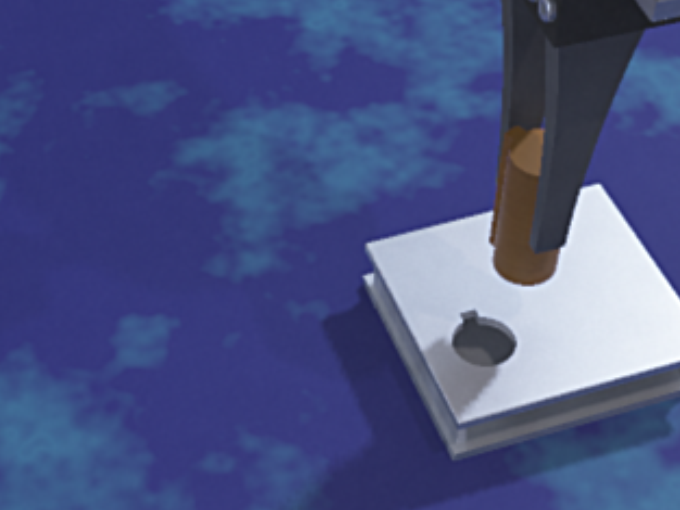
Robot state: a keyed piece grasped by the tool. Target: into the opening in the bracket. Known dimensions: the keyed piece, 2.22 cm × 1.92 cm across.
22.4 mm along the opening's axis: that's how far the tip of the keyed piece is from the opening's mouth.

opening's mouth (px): x=484, y=341
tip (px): x=524, y=262
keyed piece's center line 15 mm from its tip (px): x=531, y=227
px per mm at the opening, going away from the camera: 2.5
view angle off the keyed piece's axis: 43°
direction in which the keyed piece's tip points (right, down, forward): [0.04, 0.64, 0.77]
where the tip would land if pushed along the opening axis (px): x=515, y=311

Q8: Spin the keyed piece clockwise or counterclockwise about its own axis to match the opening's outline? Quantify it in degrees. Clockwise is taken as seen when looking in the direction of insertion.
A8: clockwise, 21°

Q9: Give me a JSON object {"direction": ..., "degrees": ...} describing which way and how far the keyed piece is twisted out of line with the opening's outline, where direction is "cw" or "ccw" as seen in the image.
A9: {"direction": "ccw", "degrees": 21}

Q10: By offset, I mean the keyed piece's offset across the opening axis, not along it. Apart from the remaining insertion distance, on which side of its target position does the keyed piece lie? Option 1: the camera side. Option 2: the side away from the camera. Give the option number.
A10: 2
